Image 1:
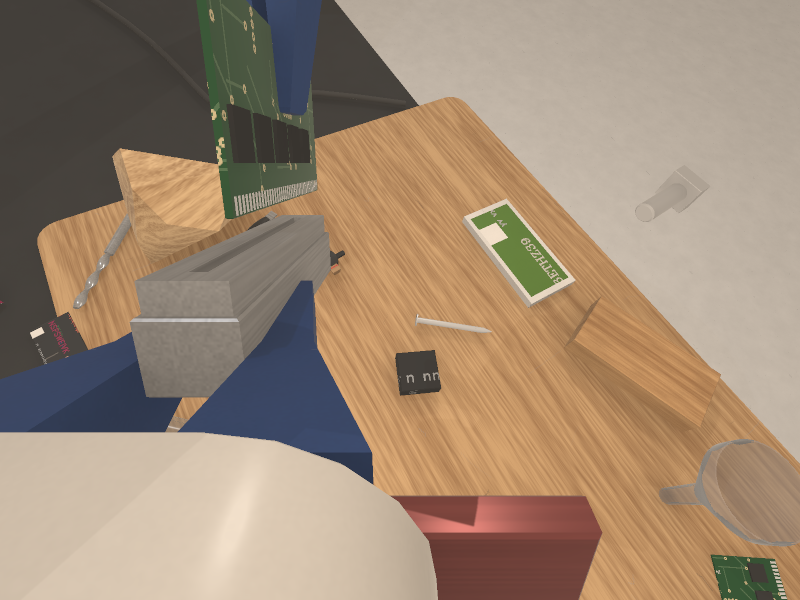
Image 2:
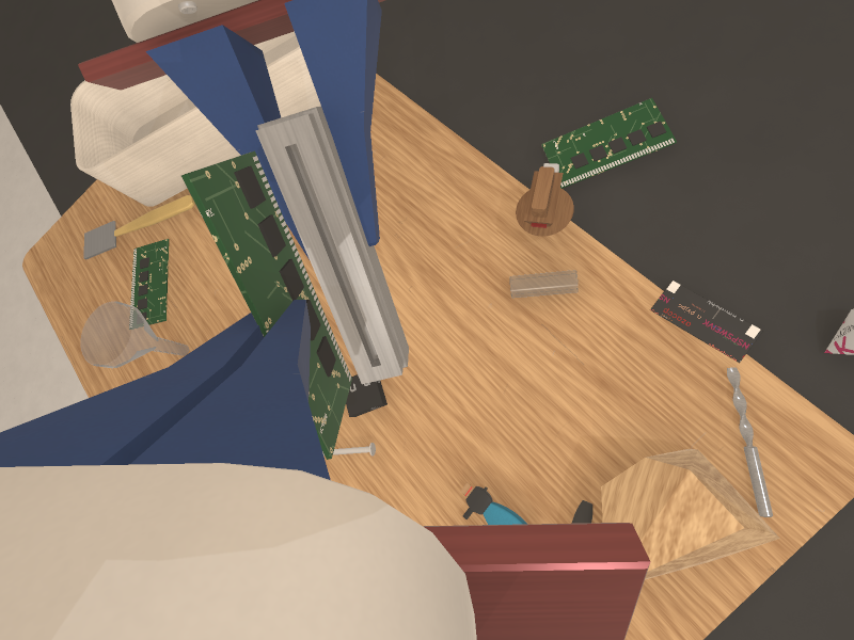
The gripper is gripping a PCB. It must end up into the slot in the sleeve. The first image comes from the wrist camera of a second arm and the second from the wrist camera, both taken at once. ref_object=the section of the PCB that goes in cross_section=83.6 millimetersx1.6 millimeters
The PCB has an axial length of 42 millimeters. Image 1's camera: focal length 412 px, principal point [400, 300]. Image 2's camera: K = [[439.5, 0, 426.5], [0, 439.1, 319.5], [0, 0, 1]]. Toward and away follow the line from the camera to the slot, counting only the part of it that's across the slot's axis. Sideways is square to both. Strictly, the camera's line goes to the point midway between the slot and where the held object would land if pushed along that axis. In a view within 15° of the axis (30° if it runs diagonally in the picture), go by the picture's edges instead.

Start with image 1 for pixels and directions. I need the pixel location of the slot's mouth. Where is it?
[265, 235]
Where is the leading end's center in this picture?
[287, 199]
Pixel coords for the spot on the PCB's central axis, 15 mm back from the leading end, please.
[282, 143]
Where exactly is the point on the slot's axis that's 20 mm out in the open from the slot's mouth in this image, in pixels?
[257, 165]
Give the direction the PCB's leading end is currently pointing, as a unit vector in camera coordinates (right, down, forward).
[0.00, 0.95, 0.32]
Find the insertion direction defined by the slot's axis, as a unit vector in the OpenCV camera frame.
[0.00, 0.95, 0.32]
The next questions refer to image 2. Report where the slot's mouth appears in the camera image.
[338, 269]
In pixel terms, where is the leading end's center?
[307, 279]
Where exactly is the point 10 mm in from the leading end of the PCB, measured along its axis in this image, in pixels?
[300, 291]
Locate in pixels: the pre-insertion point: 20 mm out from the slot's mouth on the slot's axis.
[327, 291]
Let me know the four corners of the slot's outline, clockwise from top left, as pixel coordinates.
[284, 146], [296, 143], [381, 365], [372, 367]
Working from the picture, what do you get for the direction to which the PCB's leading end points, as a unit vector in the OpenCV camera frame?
[0.00, -0.46, 0.89]
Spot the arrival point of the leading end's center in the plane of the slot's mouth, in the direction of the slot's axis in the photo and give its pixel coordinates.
[314, 268]
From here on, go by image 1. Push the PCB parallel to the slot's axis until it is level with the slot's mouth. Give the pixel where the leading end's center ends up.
[290, 237]
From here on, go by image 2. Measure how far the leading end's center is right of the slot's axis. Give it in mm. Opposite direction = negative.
-7
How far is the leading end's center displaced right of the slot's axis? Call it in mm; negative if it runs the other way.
-7
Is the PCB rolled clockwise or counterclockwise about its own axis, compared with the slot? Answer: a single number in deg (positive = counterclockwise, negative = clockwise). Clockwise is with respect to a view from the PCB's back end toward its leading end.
0
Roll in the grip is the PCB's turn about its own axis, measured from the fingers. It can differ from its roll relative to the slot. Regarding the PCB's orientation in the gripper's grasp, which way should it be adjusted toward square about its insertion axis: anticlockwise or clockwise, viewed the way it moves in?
Clockwise
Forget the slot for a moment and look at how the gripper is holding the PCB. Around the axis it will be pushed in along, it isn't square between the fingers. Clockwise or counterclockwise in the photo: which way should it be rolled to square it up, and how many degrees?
clockwise, 14 degrees
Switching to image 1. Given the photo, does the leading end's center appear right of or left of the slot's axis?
Right
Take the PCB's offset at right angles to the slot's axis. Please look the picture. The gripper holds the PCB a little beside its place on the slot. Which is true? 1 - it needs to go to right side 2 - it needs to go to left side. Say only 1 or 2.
2
